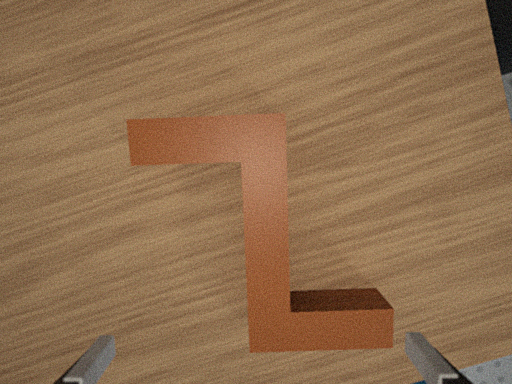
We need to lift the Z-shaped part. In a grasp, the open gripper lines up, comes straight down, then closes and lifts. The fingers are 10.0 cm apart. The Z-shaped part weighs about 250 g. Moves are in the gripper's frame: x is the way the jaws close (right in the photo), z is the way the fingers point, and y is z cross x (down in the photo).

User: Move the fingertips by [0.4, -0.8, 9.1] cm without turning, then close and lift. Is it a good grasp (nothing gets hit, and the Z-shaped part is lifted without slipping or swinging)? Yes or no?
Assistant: No

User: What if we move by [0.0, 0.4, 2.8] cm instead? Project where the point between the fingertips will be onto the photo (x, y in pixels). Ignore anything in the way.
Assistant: [259, 312]

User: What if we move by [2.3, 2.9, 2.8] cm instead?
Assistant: [310, 364]

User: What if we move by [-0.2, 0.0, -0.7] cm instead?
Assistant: [254, 355]

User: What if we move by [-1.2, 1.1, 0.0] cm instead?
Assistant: [226, 371]
